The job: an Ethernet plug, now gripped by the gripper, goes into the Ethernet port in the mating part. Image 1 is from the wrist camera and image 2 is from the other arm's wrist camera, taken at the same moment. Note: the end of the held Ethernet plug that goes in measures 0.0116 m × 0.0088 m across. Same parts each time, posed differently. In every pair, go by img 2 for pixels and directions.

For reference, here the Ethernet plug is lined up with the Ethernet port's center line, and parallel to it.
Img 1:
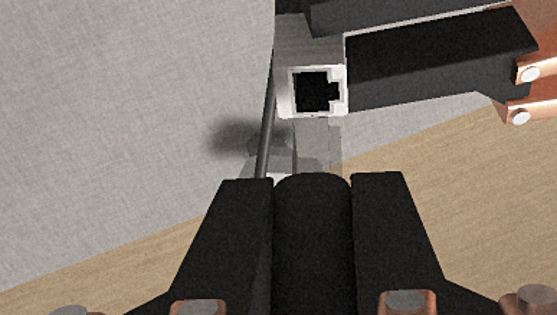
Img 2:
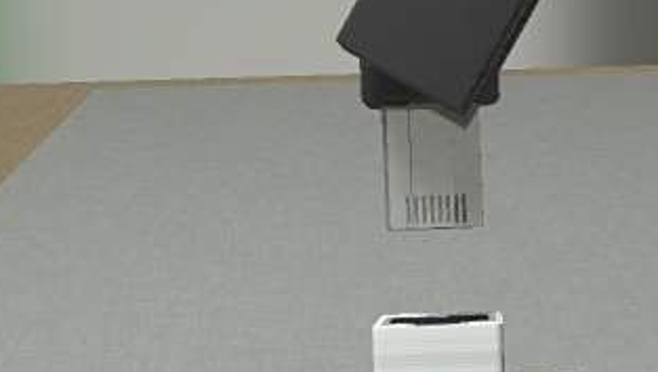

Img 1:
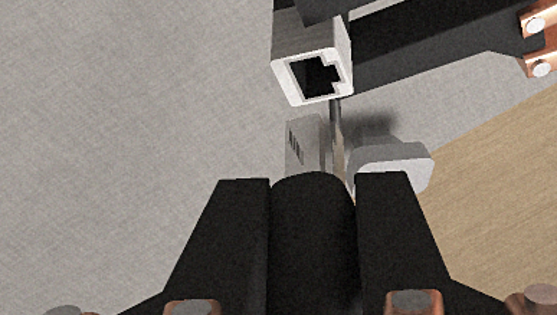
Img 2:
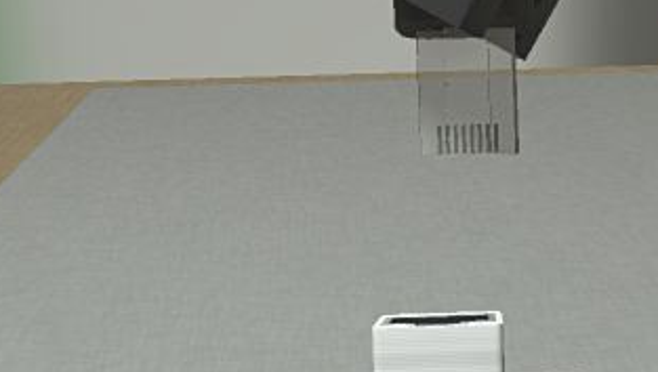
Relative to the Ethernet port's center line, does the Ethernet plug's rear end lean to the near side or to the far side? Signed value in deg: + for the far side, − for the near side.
-1
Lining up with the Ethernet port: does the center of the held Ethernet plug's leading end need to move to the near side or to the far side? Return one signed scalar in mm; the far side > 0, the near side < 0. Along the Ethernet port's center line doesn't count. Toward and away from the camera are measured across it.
1.4
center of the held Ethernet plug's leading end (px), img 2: [469, 156]
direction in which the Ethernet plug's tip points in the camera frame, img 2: [0.04, 1.00, 0.04]

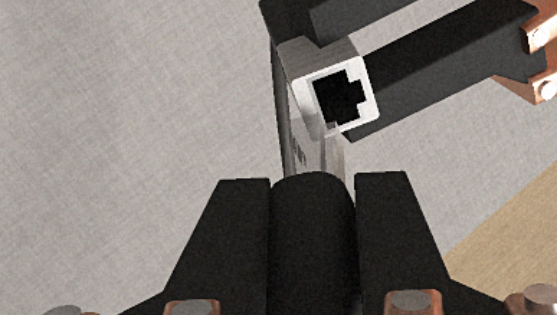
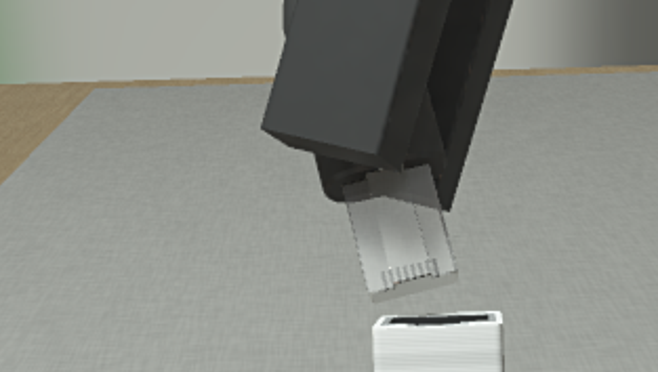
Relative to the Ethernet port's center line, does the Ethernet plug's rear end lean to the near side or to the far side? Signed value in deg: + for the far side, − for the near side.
17
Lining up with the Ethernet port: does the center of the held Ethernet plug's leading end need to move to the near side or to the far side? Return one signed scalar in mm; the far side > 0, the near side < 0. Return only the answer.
-7.0
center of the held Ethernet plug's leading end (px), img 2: [414, 288]
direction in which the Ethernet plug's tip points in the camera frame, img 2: [0.26, 0.93, -0.25]

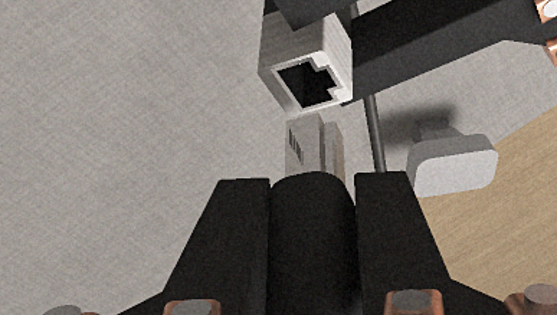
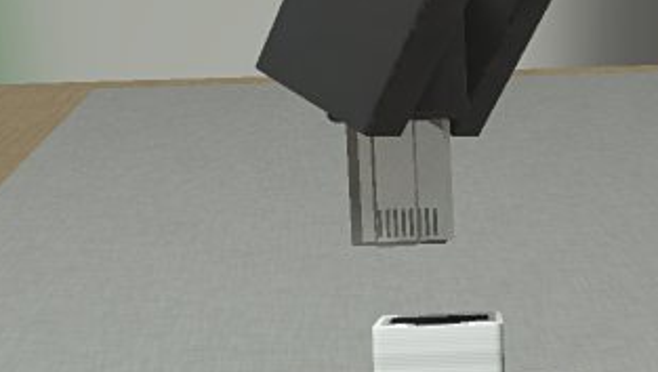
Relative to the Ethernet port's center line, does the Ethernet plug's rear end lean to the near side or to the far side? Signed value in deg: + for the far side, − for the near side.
-2
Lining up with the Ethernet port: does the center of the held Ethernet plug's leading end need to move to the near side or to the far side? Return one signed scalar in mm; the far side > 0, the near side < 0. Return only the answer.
-0.4
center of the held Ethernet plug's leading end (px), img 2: [404, 242]
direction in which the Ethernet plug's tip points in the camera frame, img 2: [0.04, 1.00, 0.06]
